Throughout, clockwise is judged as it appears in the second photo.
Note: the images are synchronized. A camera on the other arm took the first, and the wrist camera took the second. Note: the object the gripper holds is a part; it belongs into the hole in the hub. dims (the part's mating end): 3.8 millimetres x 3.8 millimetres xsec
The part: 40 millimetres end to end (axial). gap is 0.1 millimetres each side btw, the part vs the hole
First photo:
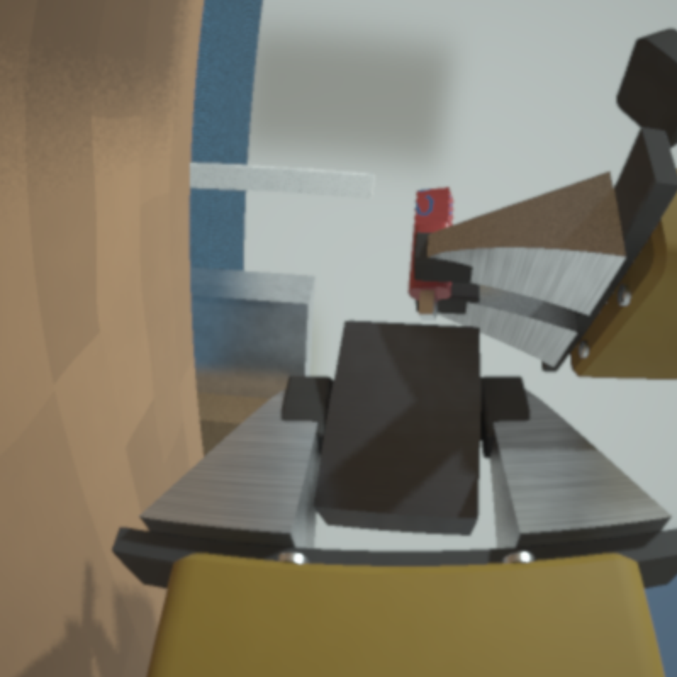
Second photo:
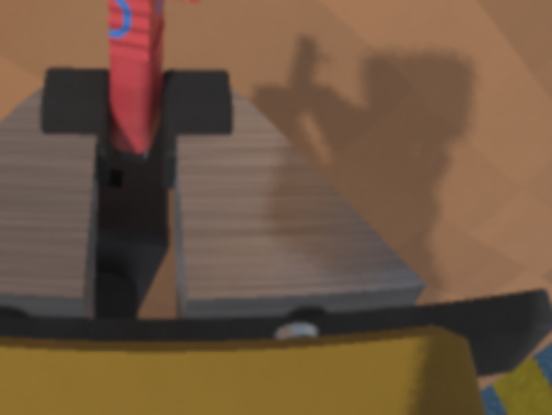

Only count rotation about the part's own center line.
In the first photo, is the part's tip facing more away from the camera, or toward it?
Toward

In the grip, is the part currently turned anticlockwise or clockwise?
Clockwise
